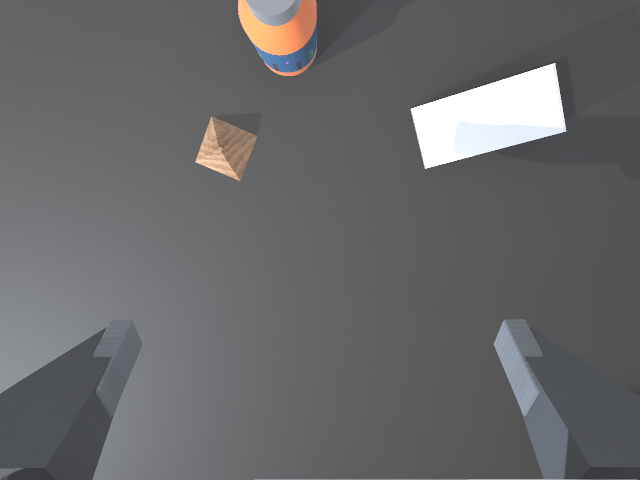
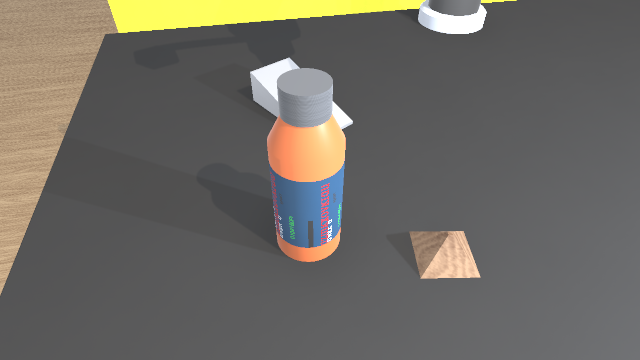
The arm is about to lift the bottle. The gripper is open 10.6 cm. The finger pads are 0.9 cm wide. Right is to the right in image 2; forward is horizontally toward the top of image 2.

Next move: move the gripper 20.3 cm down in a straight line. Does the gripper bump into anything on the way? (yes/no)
no
